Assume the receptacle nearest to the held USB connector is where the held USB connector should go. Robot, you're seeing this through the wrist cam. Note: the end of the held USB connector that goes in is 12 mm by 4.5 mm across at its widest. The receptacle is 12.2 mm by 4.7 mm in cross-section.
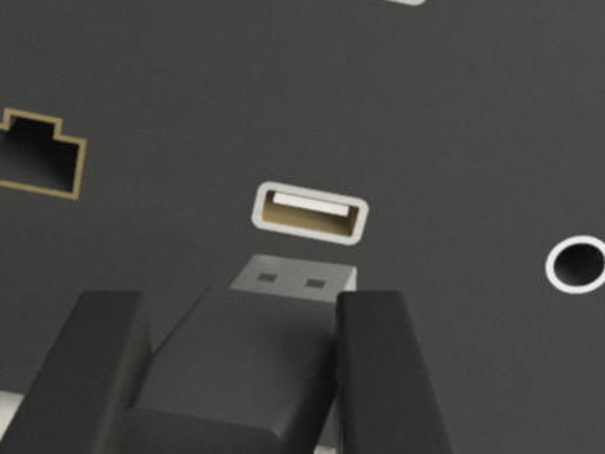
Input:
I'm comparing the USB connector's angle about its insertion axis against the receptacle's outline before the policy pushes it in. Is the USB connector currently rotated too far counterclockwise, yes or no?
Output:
Yes.
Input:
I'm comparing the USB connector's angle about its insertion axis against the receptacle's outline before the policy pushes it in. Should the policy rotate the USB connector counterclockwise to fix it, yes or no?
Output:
No.
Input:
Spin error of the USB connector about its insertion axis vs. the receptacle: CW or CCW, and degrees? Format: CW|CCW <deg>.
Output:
CCW 12
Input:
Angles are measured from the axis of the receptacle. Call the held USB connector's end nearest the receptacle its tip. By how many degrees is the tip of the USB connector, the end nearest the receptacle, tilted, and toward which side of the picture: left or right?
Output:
14° to the right
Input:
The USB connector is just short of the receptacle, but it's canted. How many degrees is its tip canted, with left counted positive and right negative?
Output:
-14°
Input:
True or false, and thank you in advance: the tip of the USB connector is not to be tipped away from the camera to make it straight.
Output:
True
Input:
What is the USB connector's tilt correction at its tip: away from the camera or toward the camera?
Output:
The tip needs 11° toward the camera.
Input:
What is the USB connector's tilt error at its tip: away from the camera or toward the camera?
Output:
The tip is off by 11° away from the camera.
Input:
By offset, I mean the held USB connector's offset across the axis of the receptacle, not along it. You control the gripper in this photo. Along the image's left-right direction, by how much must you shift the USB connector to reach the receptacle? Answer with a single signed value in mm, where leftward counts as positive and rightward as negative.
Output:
-1 mm
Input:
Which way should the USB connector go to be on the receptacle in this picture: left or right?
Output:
right
